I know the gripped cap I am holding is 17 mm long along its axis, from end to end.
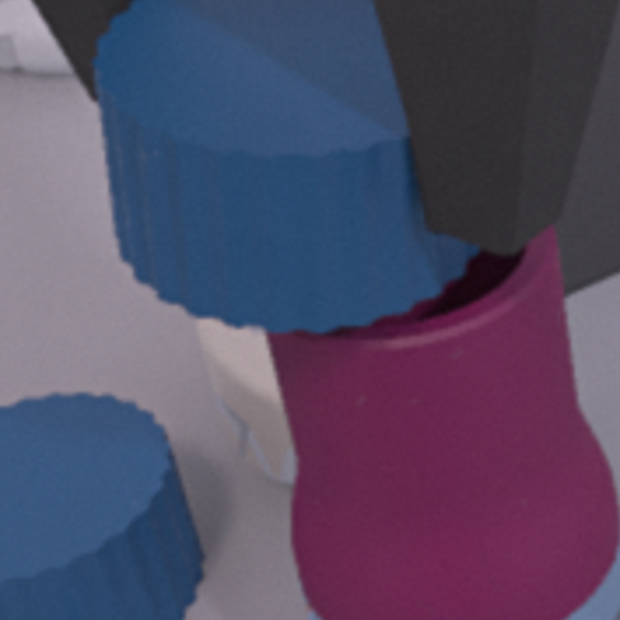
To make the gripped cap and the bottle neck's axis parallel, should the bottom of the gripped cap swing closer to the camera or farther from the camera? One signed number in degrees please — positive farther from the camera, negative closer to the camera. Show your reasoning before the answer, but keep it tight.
If it were straight, the gripped cap would be seen about 59° from end-on
It's seen about 55° from end-on
Its top leans 59 - 55 = 4° closer to the camera, so its bottom points farther from the camera
So: -4
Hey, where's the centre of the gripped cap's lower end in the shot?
(301, 218)
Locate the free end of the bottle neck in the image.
(403, 252)
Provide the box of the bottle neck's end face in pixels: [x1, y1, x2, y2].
[259, 175, 549, 339]
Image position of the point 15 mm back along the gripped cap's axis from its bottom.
(295, 71)
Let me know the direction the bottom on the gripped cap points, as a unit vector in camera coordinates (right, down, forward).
[-0.04, 0.80, 0.60]
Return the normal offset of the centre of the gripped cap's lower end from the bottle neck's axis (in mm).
8.3 mm
